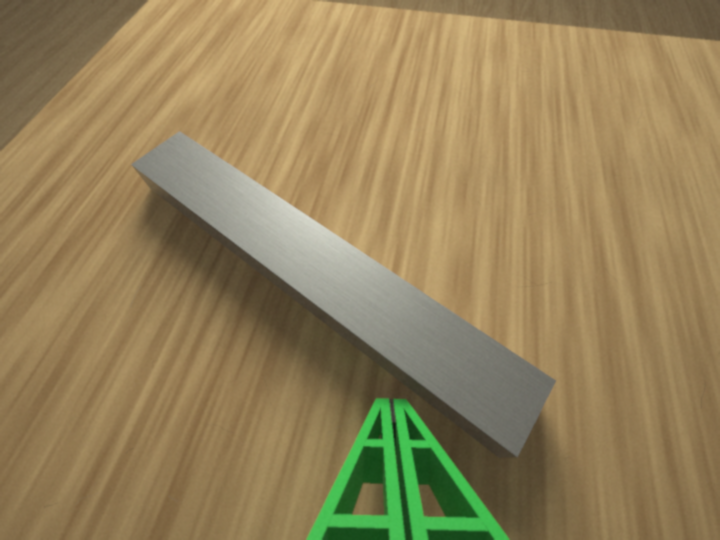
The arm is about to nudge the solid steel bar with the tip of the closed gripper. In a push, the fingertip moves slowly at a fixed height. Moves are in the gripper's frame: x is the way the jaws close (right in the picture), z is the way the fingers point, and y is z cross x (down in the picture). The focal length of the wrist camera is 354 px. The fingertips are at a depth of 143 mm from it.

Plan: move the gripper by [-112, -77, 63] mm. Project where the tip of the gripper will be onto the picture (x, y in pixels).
[180, 212]

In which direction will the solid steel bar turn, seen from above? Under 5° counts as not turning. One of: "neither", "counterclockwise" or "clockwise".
neither

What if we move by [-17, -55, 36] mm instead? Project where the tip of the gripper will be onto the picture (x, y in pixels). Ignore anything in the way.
[351, 261]
